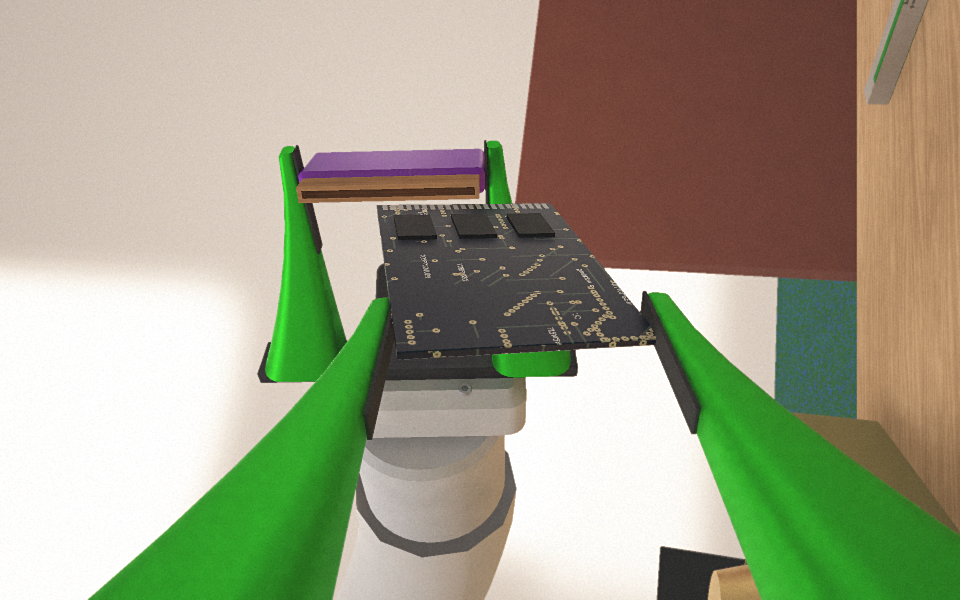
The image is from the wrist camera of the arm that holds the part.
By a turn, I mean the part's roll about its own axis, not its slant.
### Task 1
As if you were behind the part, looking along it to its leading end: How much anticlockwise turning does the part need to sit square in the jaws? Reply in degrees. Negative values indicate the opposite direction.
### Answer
+5
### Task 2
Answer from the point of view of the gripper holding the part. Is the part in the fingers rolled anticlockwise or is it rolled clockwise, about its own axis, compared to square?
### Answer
Clockwise
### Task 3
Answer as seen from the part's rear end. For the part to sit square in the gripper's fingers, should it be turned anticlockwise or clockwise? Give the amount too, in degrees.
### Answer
Anticlockwise, 5°
